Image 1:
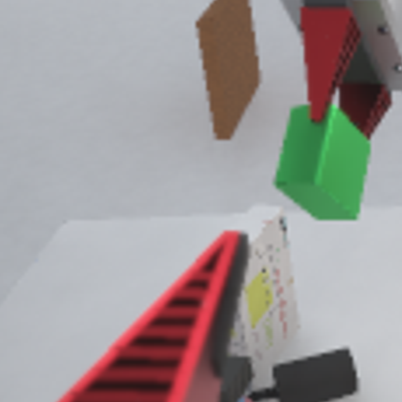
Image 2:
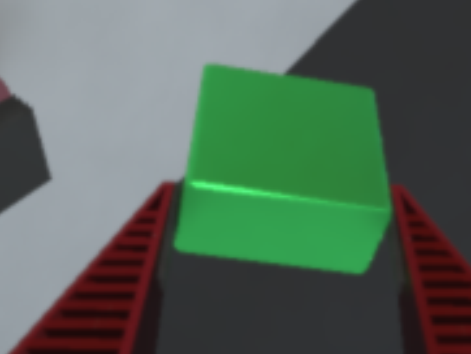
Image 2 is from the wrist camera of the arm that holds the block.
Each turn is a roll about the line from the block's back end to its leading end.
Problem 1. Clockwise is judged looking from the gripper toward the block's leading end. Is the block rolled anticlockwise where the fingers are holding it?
No
